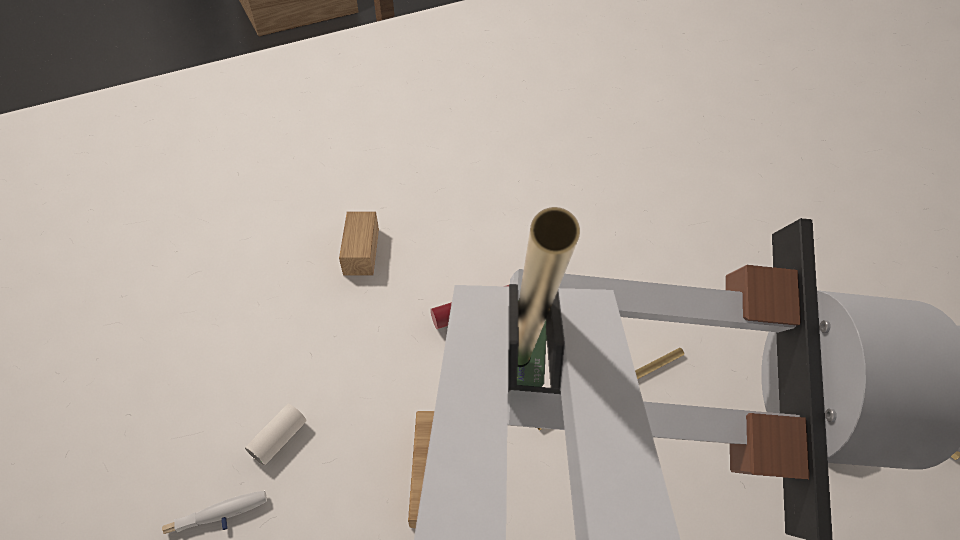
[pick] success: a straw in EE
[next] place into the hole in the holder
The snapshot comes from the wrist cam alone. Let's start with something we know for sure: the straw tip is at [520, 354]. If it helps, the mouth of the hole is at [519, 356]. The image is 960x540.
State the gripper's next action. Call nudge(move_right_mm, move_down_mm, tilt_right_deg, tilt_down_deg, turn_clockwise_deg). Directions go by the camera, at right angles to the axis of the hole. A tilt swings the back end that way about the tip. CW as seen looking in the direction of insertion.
nudge(0.0, 0.0, 0, 0, 0)

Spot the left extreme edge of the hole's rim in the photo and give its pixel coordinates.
[509, 356]

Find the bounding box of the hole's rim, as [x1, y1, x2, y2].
[509, 345, 530, 367]

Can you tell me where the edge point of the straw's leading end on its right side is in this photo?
[530, 354]

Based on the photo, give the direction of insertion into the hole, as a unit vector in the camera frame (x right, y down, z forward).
[0.02, 0.26, 0.97]

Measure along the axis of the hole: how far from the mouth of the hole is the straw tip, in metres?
Unclear from nearly end-on: about 0.000 to 0.010 m. A side view would help.

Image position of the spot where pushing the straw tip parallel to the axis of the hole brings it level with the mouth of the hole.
[519, 356]
